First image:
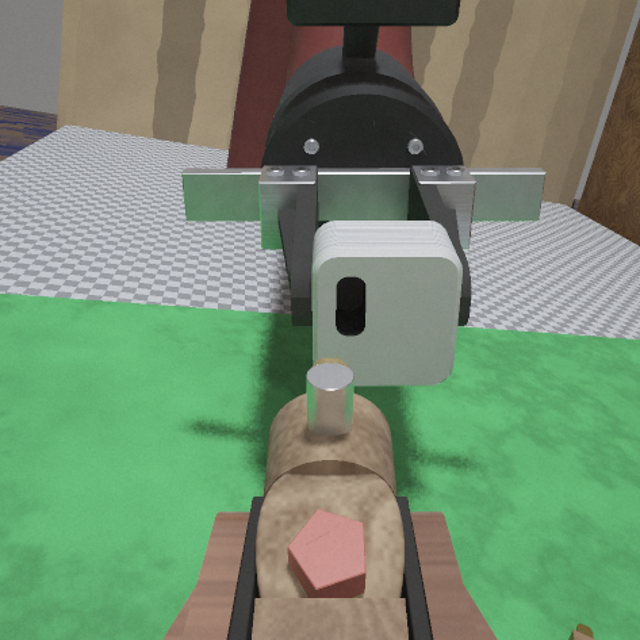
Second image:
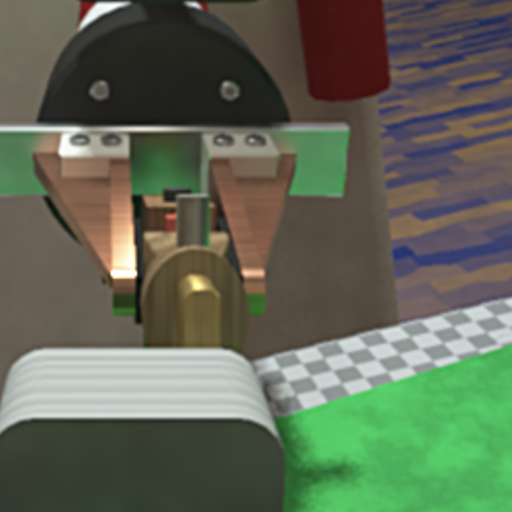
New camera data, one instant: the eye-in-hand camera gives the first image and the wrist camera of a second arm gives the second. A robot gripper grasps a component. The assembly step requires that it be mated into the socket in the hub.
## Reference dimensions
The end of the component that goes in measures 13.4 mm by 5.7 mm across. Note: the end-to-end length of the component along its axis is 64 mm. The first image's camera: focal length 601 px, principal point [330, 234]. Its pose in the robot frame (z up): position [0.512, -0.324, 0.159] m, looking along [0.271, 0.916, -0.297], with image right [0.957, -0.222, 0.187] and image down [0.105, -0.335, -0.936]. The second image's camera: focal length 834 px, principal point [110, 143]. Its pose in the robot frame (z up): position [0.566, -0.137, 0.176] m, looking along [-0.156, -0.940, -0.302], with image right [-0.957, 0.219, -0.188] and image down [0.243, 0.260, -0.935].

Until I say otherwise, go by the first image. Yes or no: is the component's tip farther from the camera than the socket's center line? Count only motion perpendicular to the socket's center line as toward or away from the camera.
no
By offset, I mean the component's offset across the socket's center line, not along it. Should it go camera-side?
No.
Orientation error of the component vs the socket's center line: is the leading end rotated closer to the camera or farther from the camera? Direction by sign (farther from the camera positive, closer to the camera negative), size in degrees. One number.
-11
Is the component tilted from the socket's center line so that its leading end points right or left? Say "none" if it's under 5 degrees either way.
none
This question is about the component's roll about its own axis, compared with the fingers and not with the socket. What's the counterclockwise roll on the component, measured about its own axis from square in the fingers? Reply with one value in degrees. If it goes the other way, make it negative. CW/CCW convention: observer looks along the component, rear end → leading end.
0
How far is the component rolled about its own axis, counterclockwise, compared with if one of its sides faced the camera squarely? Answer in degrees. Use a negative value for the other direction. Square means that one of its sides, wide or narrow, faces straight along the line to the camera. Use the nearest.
0
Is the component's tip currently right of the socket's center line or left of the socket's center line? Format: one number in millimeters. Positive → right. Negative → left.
-4.2
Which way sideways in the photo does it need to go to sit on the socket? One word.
right
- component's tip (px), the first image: [330, 386]
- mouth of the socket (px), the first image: [350, 307]
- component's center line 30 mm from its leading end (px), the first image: [330, 585]
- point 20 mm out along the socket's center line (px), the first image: [355, 367]
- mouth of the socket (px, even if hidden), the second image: [191, 438]
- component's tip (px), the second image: [202, 331]
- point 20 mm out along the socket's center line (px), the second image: [177, 360]
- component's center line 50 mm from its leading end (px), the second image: [177, 272]
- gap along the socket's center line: 26.9 mm
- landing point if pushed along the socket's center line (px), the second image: [226, 428]
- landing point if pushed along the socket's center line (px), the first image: [329, 301]
